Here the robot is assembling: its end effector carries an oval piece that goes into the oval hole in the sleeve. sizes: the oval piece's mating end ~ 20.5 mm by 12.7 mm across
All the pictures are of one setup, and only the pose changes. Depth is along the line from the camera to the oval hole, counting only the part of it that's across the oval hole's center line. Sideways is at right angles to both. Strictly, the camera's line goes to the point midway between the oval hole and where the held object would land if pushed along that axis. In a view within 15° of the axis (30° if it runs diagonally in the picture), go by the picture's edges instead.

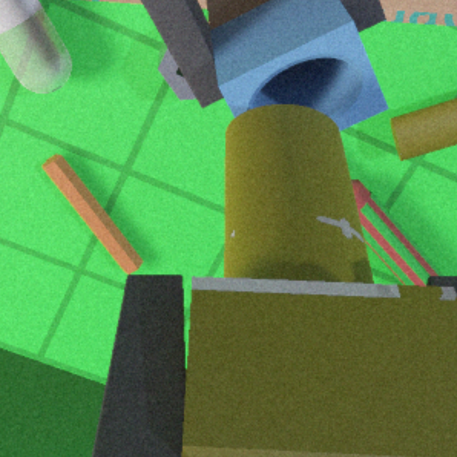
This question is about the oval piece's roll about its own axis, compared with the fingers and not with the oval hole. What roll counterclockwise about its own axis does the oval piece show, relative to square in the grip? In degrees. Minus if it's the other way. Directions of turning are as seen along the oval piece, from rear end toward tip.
0
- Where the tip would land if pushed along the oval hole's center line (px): (275, 112)
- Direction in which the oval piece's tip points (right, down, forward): [0.05, -0.59, 0.80]

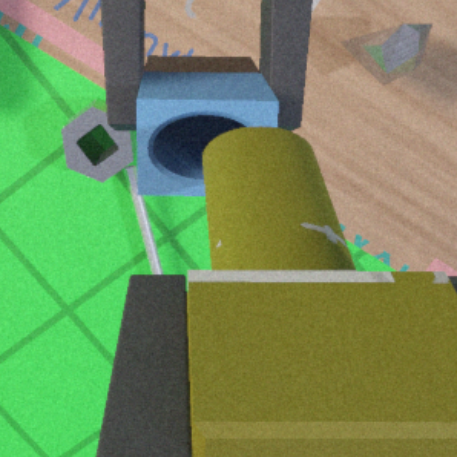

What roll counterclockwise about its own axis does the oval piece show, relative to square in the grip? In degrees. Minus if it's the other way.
0
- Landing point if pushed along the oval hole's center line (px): (253, 146)
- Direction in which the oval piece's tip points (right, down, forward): [-0.01, -0.52, 0.85]

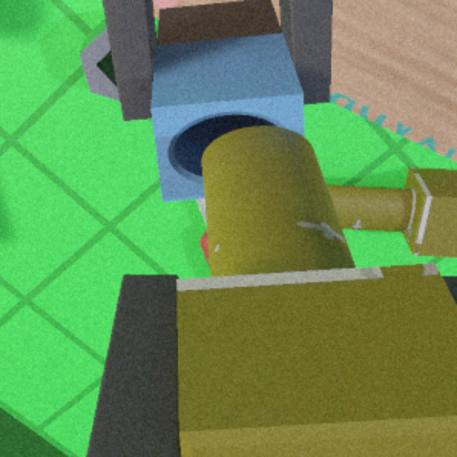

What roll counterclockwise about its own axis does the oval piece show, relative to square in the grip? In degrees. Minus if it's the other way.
5
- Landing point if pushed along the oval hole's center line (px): (257, 157)
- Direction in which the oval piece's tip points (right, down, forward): [-0.01, -0.52, 0.85]

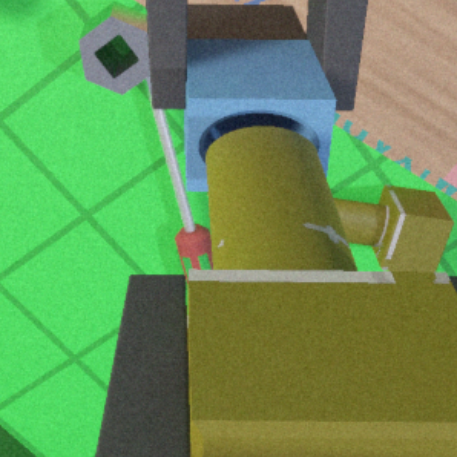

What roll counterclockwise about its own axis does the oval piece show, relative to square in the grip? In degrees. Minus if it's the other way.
0
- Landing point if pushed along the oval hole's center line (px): (259, 147)
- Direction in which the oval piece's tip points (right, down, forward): [0.00, -0.52, 0.85]

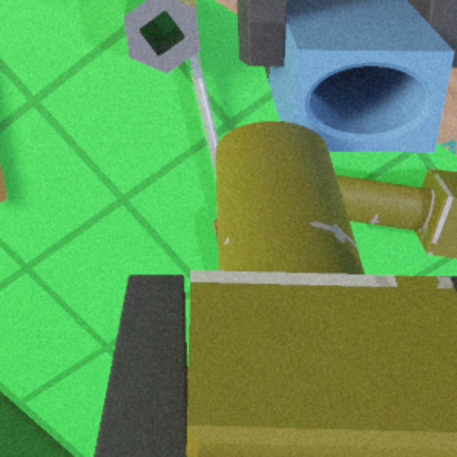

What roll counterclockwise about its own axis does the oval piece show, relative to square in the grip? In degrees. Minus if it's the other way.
0
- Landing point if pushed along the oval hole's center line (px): (270, 149)
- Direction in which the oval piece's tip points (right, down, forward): [0.02, -0.54, 0.84]

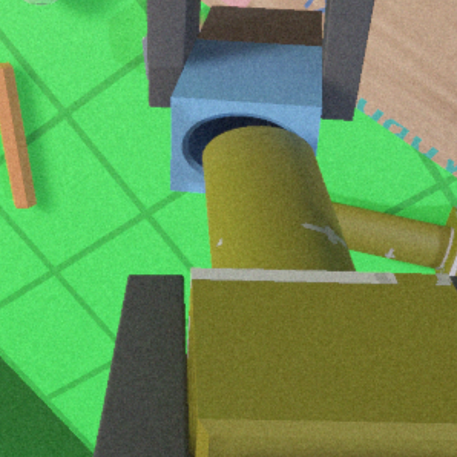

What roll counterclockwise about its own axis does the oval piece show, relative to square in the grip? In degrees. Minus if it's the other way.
-1
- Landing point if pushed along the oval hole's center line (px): (259, 154)
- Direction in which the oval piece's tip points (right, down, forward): [-0.01, -0.52, 0.85]

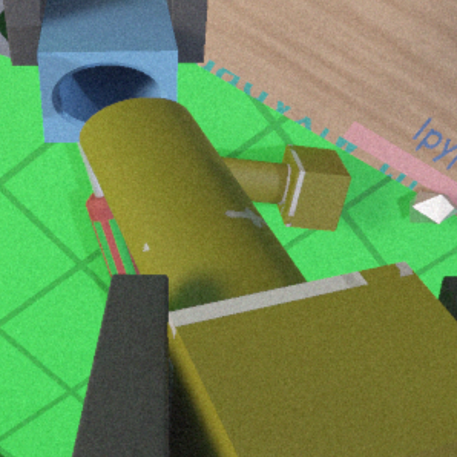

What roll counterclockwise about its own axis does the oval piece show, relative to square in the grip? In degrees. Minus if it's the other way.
-1
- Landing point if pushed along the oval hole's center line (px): (132, 82)
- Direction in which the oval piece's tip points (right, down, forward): [-0.33, -0.60, 0.73]
